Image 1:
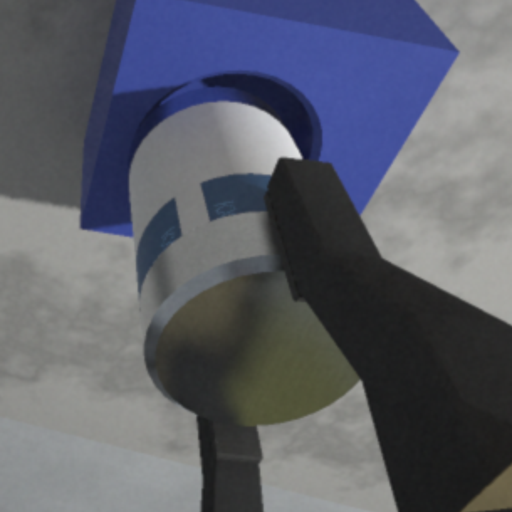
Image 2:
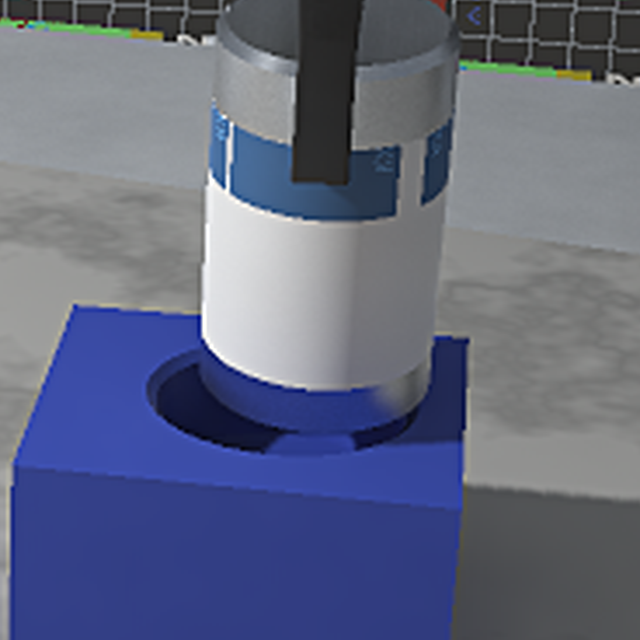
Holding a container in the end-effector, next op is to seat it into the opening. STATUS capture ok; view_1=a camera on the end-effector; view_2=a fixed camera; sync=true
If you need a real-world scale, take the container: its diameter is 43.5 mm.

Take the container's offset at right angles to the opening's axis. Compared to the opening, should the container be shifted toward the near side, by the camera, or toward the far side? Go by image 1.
Toward the far side, 3 mm.
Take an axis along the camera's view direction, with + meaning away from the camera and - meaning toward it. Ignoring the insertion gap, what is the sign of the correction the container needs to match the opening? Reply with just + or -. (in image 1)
+
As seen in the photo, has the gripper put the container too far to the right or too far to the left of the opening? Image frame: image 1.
It has put it too far to the left.
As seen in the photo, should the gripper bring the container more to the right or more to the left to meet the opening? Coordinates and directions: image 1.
It should bring it more to the right.
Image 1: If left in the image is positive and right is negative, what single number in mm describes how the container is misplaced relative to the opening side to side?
+5 mm
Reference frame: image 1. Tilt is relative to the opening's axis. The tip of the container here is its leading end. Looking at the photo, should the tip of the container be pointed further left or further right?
It should be pointed further right.
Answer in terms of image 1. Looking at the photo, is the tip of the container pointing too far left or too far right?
It's pointing too far left.
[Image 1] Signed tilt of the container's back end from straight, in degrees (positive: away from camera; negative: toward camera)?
-6°
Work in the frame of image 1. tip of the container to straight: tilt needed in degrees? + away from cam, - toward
-6°
